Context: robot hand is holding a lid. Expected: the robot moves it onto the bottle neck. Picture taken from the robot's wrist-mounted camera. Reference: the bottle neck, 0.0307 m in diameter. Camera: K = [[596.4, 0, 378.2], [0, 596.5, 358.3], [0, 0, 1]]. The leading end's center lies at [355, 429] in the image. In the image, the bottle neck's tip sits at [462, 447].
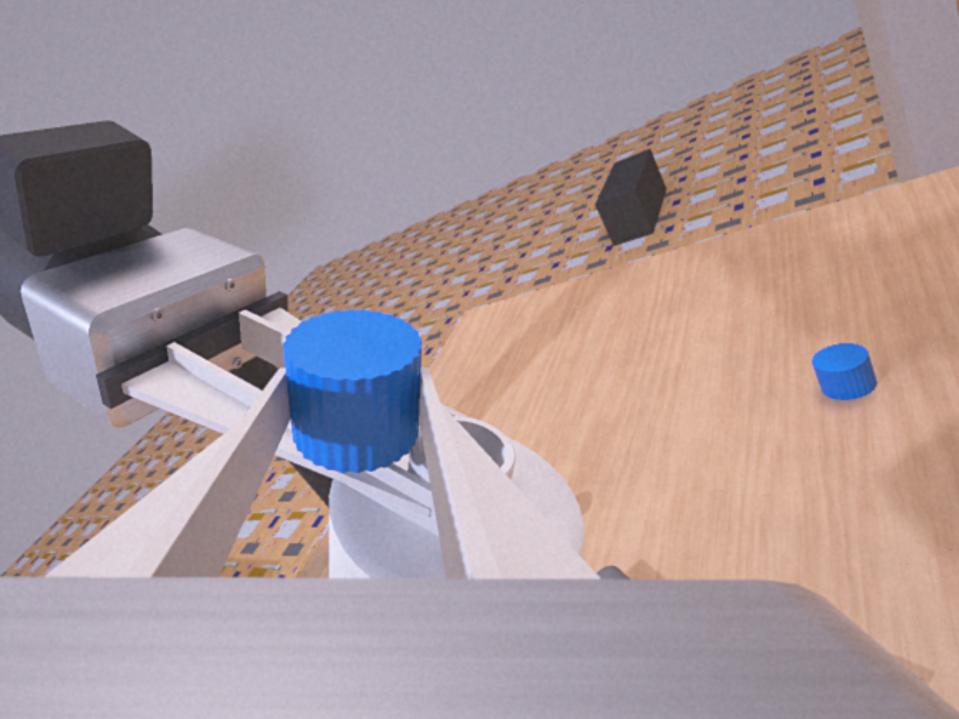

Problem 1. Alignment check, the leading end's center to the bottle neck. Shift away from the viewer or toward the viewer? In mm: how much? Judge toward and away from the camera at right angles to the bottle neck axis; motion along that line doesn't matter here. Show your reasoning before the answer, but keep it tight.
Leading end at [355, 429], bottle neck at [462, 447]
Gap along the axis ≈ 1.4 mm
Pushed straight on, it lands at [355, 433]
Its miss has a component of 3.6 px away from the viewer
Scale that way ≈ 2.2 px/mm
Offset = 3.6 / 2.2 = 1.6 mm
Final answer: 1.6 mm toward
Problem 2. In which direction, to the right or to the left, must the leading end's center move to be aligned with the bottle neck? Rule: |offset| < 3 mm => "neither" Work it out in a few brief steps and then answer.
Leading end at [355, 429], bottle neck at [462, 447]
Gap along the axis ≈ 1.4 mm
Pushed straight on, it lands at [355, 433]
Its miss has a component of 108.2 px to the left
Scale that way ≈ 3.42 px/mm
Offset = 108.2 / 3.42 = 31.6 mm
Final answer: right
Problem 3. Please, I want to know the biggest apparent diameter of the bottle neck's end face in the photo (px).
103
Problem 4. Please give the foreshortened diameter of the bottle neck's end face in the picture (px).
65
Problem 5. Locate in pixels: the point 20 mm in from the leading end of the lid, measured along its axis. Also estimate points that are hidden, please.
[353, 372]
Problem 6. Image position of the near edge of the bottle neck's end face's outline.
[463, 483]
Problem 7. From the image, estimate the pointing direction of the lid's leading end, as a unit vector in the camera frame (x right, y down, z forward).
[0.00, 0.85, 0.53]
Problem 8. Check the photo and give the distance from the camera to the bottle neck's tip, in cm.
17.7 cm
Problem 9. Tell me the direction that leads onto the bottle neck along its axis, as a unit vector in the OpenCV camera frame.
[-0.04, 0.85, 0.53]
